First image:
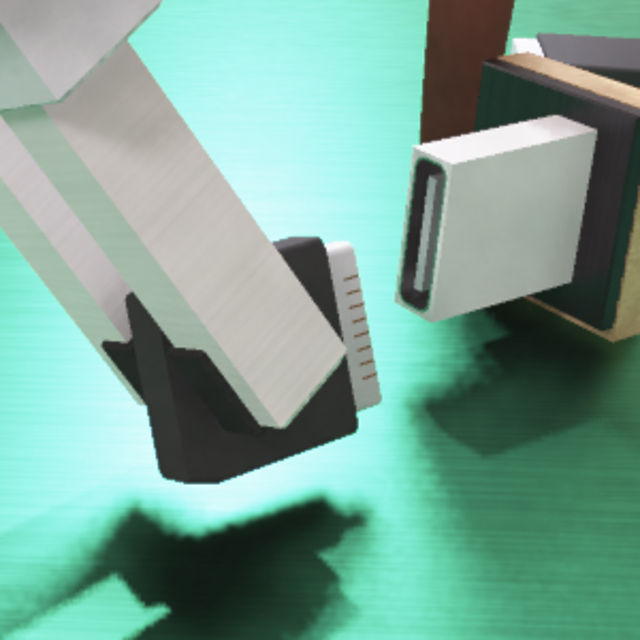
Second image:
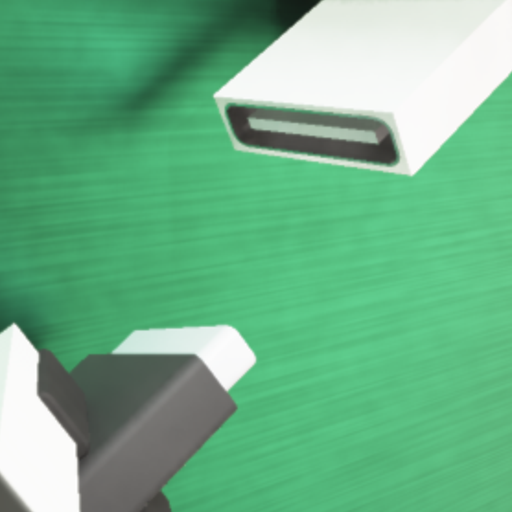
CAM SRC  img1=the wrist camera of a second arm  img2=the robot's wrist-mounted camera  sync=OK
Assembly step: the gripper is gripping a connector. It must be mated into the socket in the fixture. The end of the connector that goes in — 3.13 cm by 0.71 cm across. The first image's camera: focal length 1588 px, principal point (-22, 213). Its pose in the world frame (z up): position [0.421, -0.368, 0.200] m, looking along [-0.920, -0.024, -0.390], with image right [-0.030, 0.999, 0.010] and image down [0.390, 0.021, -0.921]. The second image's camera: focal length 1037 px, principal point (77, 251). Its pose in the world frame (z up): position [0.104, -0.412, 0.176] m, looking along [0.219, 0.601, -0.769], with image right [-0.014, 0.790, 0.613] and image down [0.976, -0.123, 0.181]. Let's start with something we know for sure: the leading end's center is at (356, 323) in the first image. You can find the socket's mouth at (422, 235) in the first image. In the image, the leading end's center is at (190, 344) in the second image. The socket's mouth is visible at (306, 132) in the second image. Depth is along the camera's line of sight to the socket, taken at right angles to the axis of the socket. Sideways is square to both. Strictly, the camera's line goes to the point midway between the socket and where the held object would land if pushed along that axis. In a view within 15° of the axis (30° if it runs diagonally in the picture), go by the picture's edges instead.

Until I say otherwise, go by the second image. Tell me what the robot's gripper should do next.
Twist the connector 21.5° clockwise, as seen from its back end. Move the connector 10.8 mm up in the image and 14.5 mm toward the camera. Then slide it straight in.
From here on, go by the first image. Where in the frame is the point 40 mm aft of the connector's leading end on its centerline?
(184, 379)
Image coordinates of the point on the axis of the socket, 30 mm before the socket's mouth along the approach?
(308, 264)
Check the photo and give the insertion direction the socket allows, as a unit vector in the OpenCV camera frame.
[0.87, -0.18, 0.46]
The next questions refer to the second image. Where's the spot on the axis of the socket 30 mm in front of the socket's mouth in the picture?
(182, 250)
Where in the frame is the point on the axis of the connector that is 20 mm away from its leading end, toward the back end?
(101, 432)
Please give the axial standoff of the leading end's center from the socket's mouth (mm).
32.9 mm
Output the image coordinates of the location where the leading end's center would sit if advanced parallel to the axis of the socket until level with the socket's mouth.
(316, 217)
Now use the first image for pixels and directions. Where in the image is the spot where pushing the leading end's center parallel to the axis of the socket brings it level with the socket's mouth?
(483, 287)
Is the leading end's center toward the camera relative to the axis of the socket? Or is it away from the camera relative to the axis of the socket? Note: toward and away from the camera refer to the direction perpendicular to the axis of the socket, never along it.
toward
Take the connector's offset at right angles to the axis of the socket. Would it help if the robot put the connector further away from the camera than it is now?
Yes
